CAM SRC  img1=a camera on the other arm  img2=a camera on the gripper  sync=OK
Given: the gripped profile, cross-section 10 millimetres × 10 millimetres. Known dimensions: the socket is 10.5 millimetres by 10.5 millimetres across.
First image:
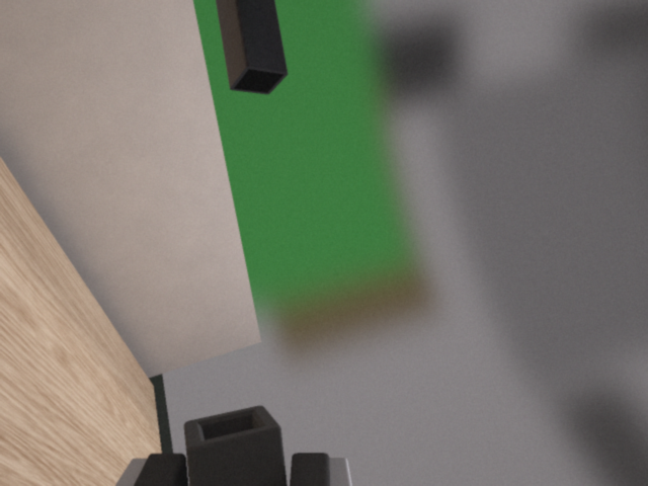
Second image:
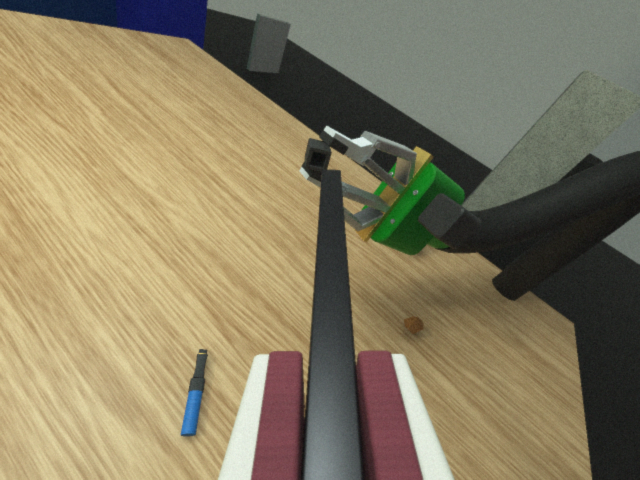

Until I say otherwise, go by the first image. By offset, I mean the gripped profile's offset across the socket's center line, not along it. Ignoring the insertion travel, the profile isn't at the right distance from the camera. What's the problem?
It's too far from the camera.
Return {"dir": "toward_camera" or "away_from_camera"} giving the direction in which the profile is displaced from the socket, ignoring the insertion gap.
{"dir": "away_from_camera"}
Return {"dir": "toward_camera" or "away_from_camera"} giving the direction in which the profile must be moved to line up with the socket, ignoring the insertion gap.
{"dir": "toward_camera"}
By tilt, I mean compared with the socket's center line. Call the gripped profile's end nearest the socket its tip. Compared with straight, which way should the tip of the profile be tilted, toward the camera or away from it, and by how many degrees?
Away from the camera, 5°
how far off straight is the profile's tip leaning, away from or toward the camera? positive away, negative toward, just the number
-5°
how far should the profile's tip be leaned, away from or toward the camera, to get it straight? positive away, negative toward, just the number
+5°
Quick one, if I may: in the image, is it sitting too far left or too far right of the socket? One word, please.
right
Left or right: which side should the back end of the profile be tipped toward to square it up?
Right
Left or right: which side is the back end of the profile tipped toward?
Left
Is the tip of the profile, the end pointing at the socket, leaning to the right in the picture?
Yes
